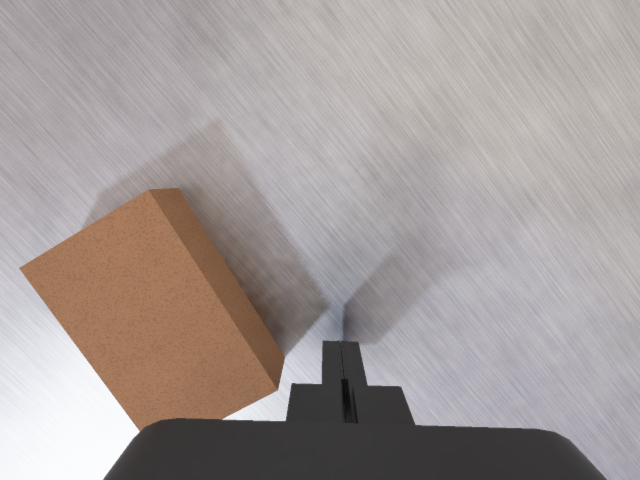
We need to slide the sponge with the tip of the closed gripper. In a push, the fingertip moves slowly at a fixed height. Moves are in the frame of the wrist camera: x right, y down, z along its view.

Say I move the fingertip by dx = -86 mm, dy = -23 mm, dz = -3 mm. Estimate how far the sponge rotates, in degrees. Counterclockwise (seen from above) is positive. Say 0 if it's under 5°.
-31
